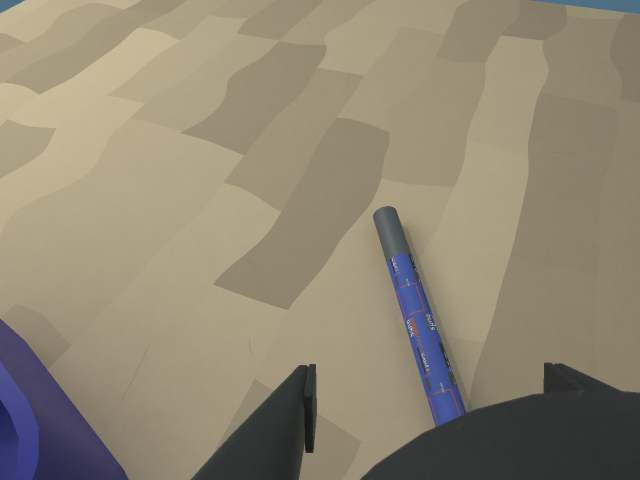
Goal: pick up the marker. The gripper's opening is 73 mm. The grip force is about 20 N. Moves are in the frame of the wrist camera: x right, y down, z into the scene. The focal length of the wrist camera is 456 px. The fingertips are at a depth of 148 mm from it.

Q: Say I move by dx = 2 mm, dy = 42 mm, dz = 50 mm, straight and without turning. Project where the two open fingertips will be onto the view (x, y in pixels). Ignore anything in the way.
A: [323, 447] and [492, 447]

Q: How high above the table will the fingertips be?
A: 20 mm

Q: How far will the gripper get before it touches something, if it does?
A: All the way

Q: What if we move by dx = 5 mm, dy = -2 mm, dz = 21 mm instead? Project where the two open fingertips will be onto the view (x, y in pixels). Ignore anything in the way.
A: [330, 364] and [528, 363]

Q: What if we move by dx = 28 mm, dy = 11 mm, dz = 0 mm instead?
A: [400, 422] and [628, 422]
